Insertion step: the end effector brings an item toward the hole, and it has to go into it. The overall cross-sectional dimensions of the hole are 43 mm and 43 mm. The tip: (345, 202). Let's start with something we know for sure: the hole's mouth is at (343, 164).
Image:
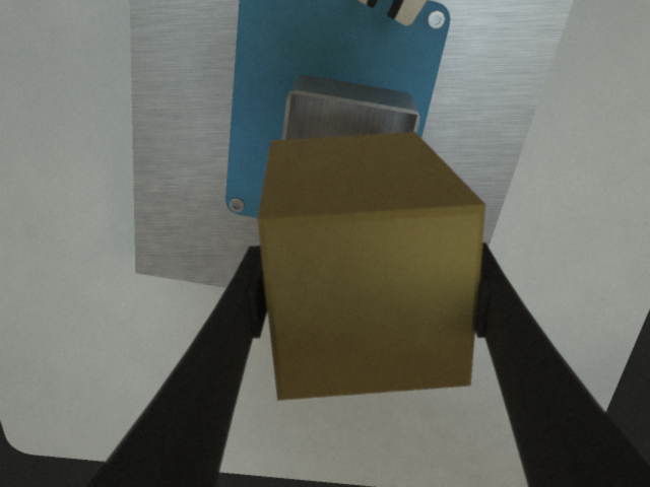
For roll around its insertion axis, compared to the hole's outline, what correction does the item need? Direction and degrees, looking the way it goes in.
Clockwise 11.6°
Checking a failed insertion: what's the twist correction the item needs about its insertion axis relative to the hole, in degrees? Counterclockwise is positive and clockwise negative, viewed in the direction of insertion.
-11.6°
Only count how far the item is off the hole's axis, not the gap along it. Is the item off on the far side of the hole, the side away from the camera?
No
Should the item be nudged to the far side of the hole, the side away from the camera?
Yes
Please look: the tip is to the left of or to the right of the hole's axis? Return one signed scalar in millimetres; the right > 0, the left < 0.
1.5
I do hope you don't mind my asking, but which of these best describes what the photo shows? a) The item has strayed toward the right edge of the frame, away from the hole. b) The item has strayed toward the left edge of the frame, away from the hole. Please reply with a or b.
a
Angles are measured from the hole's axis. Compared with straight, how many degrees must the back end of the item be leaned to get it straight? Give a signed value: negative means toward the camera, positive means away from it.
+4.0°
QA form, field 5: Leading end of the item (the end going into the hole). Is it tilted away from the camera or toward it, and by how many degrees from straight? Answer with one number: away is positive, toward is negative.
4.0°
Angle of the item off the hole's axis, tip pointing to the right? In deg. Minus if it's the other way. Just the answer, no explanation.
-6.4
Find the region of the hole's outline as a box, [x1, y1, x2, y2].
[277, 93, 417, 227]
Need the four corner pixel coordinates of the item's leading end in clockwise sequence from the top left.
(275, 143), (409, 135), (407, 256), (286, 264)
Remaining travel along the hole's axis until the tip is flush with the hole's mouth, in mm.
38.1 mm
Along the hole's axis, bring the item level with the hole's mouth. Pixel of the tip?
(348, 159)
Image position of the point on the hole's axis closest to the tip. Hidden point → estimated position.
(339, 207)
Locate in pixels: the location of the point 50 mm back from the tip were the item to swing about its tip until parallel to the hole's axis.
(338, 299)
